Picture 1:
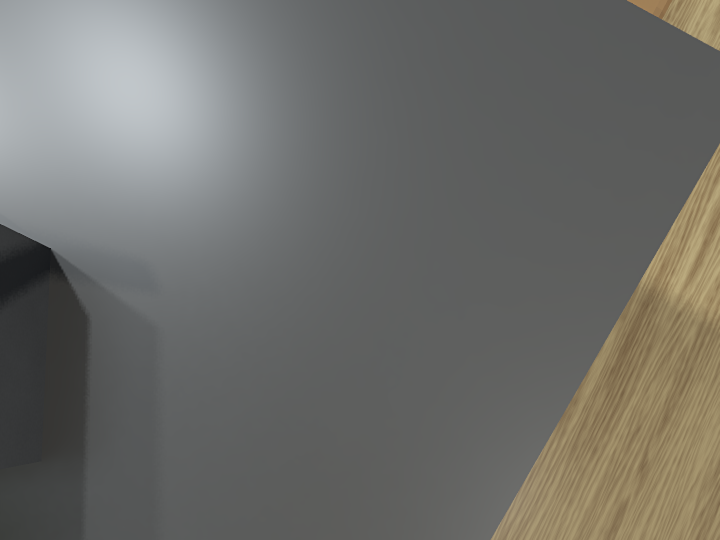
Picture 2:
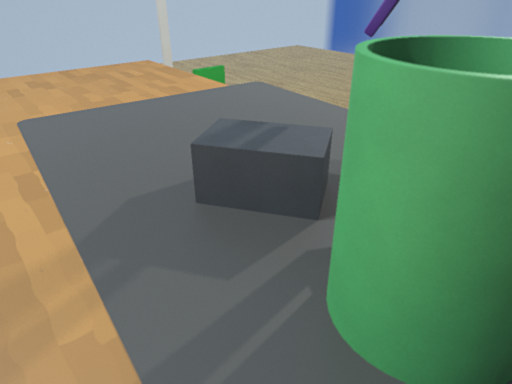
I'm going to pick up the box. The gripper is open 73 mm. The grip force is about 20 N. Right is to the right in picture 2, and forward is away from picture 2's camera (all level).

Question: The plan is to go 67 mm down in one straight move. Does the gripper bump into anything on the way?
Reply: No
